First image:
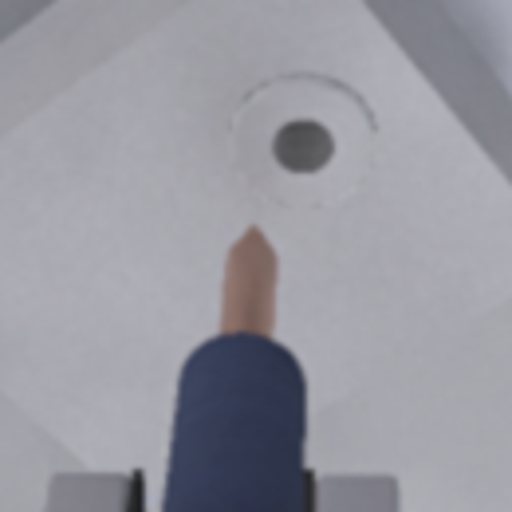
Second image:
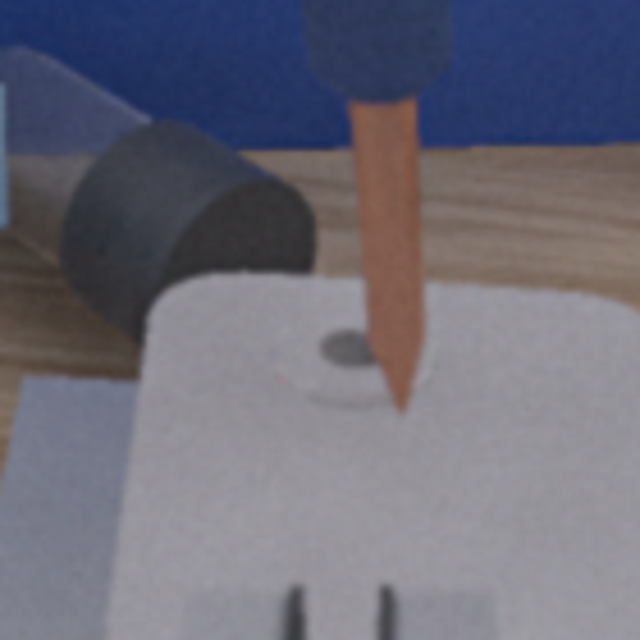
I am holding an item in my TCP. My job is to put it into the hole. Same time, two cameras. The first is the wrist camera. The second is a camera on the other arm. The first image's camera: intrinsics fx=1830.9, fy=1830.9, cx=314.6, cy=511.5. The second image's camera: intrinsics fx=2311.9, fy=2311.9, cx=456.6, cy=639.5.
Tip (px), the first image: [254, 226]
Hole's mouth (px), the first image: [303, 147]
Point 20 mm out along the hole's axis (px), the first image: [304, 290]
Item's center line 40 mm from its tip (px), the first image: [234, 490]
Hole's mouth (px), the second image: [353, 349]
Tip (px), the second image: [401, 412]
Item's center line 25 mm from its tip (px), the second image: [381, 82]
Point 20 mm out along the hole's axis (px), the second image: [368, 105]
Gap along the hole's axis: 0 mm
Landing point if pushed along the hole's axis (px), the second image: [401, 414]
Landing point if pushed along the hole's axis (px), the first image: [254, 225]

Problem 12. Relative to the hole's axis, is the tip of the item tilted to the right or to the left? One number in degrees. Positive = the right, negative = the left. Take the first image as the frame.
1

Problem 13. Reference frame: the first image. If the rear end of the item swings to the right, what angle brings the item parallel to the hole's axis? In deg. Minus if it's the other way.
1

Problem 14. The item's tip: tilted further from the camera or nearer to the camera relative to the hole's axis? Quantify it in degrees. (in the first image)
Further, 8°

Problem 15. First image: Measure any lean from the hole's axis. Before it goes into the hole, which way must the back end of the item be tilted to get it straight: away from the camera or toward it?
The back end must be tilted 8° away from the camera.

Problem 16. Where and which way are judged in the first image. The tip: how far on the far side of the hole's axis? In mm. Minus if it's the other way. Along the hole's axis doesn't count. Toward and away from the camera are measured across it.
8

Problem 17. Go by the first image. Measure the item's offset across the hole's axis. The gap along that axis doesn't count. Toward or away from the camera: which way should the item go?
Toward the camera

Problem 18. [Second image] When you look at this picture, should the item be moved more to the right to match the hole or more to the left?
left
